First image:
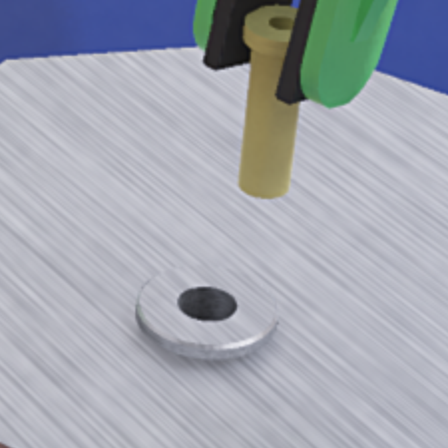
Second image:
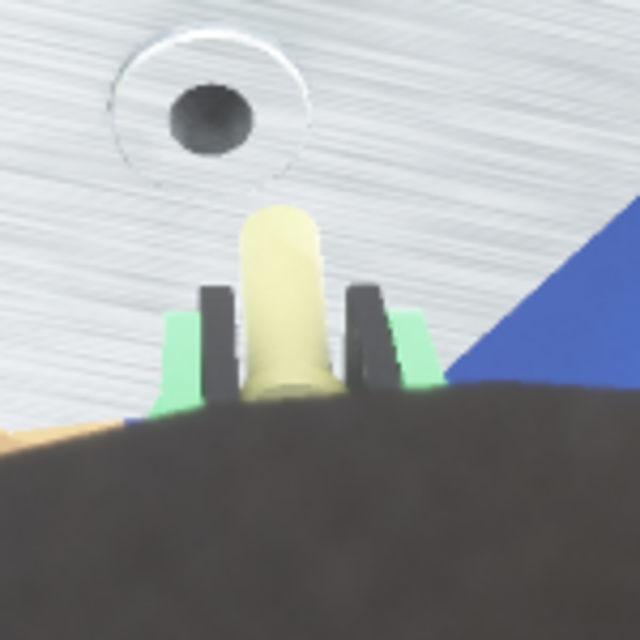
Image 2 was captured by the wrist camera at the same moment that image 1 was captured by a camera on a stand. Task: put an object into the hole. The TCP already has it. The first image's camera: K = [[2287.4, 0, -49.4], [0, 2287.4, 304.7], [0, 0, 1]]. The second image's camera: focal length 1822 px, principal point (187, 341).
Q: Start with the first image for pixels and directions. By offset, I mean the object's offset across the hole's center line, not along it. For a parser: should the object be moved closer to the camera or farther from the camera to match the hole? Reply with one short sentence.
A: It should be moved farther from the camera.
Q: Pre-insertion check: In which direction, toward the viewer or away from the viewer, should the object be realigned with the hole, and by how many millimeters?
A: Away from the viewer, 1.4 mm
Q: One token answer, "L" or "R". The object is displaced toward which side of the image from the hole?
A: R
